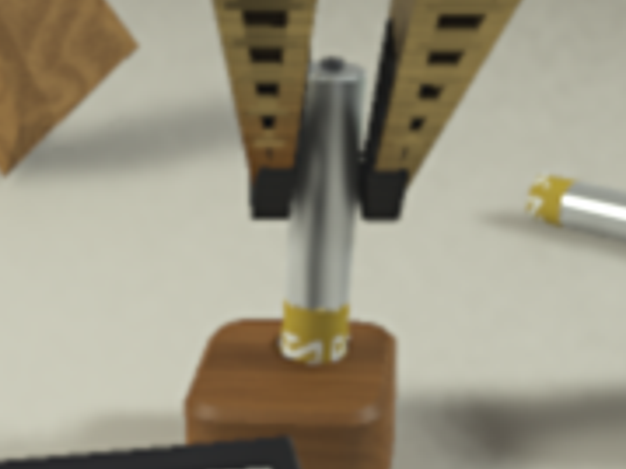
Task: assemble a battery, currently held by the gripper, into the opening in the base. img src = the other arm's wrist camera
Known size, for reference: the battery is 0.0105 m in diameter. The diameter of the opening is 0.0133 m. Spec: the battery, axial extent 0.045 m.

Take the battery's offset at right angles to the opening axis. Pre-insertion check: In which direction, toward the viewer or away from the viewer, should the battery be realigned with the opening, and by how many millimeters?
Away from the viewer, 5.6 mm
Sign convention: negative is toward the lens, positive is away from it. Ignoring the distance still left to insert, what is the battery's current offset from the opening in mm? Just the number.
-5.6
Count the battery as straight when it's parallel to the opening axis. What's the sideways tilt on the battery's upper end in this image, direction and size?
Right, 4°
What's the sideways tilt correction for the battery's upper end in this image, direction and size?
Left, 4°
